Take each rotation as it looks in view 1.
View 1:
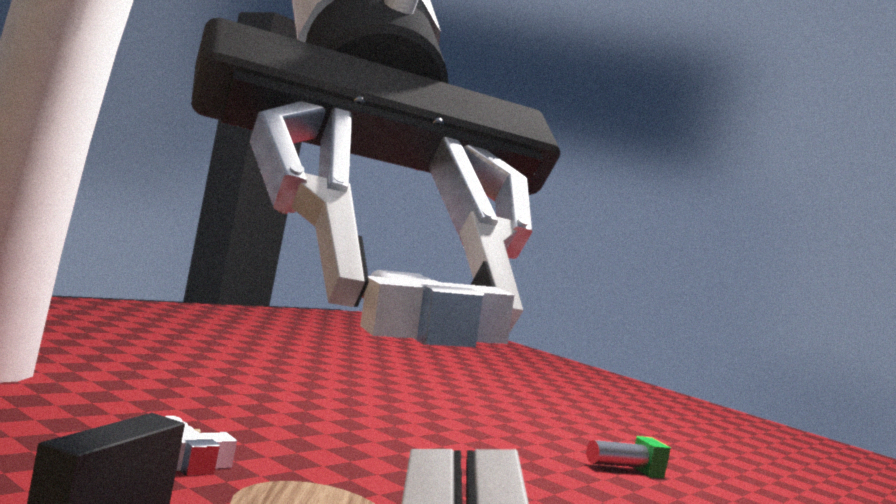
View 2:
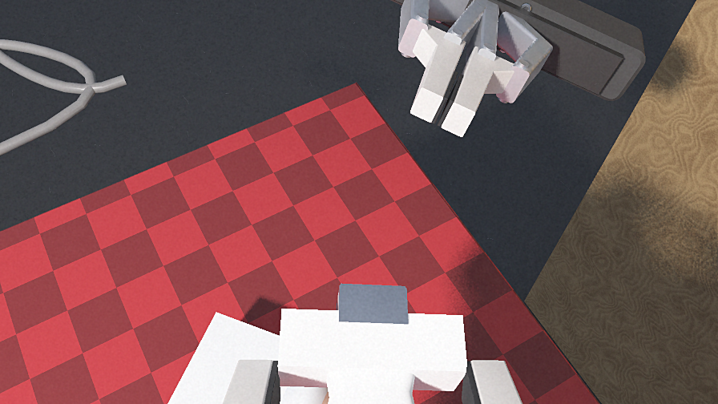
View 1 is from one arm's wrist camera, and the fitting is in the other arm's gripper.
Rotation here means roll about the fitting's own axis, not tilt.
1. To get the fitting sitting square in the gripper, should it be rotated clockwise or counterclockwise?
clockwise
